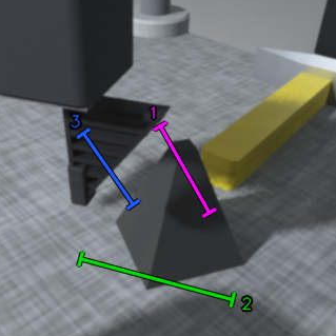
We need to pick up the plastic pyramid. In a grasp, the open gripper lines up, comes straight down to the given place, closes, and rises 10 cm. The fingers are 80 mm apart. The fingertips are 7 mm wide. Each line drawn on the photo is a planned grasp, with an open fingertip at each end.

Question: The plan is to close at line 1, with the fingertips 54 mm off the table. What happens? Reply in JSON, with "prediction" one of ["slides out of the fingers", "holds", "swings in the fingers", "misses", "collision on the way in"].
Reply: {"prediction": "holds"}
